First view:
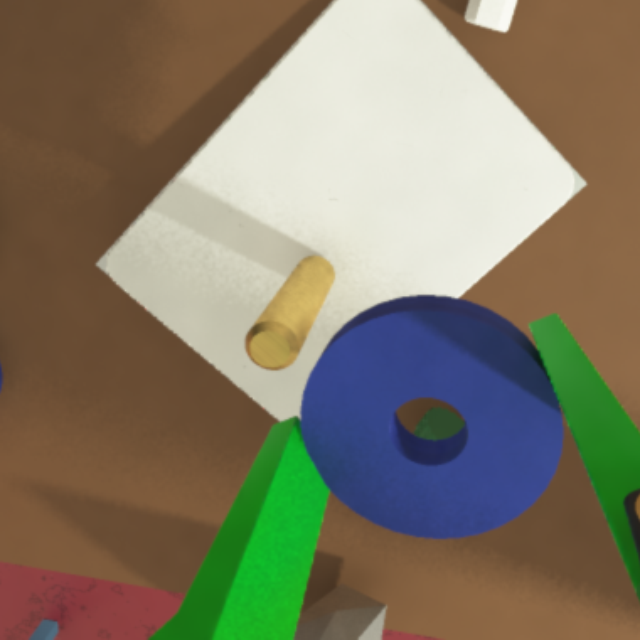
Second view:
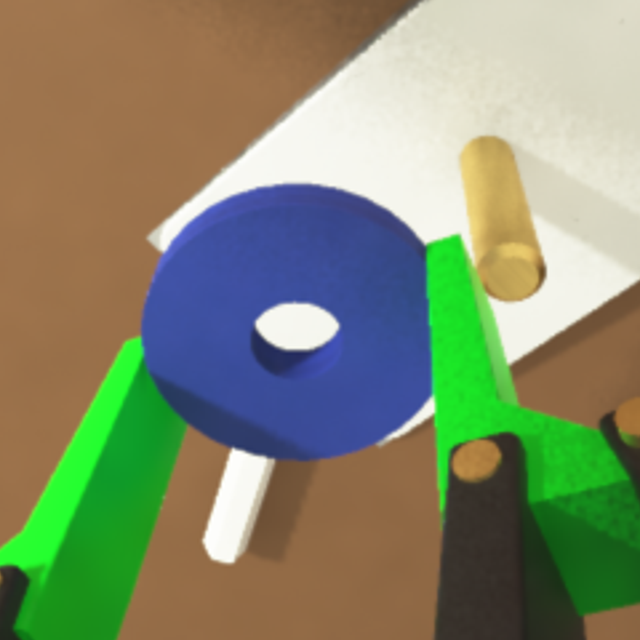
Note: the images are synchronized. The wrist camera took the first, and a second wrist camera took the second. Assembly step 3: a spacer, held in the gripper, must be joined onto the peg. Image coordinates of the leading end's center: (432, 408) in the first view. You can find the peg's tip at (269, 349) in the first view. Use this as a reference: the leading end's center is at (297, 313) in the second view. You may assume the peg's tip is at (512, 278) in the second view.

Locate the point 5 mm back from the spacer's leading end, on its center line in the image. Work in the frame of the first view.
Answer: (429, 425)
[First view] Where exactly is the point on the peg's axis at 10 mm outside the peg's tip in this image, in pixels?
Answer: (255, 373)
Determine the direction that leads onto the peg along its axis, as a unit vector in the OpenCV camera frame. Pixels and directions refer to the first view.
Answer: [0.02, -0.27, 0.96]
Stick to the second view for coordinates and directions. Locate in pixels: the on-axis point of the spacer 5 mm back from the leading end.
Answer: (297, 333)
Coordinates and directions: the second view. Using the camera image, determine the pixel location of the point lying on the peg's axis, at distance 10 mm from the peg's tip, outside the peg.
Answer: (520, 313)
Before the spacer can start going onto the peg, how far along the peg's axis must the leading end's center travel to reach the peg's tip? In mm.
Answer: 17.2 mm
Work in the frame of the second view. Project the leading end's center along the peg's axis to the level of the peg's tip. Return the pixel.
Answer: (308, 254)
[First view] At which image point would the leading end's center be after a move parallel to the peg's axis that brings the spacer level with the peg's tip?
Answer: (431, 361)
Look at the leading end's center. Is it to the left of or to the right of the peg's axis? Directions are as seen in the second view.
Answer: left
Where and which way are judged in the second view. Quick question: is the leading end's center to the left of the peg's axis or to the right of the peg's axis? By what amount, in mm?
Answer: left, 34.5 mm
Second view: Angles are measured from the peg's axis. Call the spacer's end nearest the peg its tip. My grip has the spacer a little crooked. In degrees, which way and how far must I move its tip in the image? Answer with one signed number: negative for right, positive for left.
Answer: -5°
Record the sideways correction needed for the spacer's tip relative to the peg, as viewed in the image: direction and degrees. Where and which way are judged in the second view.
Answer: Right, 5°
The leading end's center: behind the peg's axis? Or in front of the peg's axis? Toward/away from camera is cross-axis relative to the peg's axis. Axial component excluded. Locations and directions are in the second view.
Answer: in front
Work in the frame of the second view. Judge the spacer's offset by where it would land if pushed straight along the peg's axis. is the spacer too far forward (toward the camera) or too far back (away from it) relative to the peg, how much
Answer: too far forward, 5.0 mm
